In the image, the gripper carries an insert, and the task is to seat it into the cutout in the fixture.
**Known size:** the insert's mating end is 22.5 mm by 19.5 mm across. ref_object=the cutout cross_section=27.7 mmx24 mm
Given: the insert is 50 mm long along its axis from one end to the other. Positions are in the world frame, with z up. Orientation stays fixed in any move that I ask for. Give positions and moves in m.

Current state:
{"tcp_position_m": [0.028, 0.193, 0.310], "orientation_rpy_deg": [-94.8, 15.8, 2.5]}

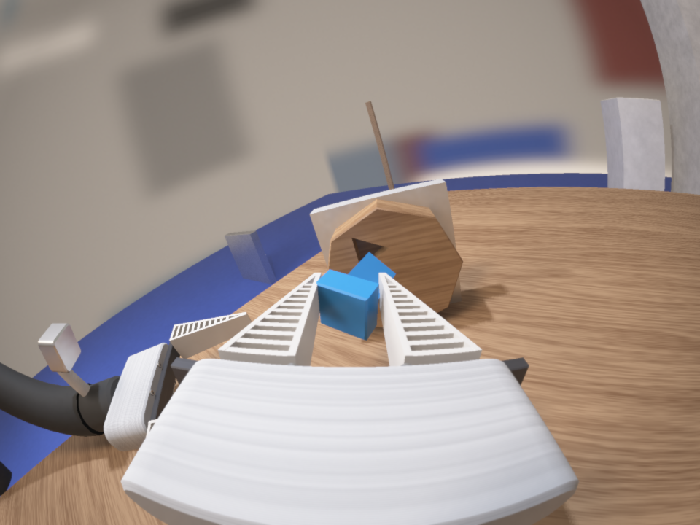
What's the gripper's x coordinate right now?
0.028 m
